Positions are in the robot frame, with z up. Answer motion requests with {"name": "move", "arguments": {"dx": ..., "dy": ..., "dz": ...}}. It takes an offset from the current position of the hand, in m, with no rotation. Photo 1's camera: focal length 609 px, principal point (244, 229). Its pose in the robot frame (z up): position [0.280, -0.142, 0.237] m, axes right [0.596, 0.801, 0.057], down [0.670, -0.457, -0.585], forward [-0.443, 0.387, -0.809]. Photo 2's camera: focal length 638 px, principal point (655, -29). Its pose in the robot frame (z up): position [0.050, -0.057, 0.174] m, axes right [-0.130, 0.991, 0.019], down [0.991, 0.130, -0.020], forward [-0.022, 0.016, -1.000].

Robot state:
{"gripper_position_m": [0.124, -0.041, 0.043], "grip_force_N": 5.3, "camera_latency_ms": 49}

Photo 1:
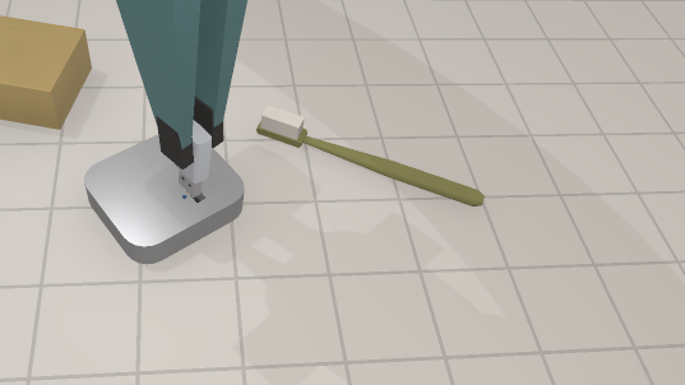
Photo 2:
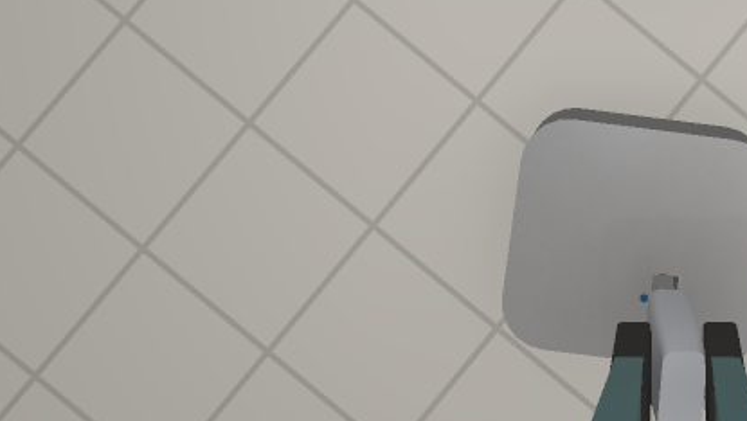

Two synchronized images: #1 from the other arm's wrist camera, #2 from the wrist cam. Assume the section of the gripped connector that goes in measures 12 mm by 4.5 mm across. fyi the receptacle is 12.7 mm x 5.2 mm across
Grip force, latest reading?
5.3 N
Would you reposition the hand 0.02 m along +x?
{"name": "move", "arguments": {"dx": 0.020, "dy": 0.000, "dz": 0.000}}
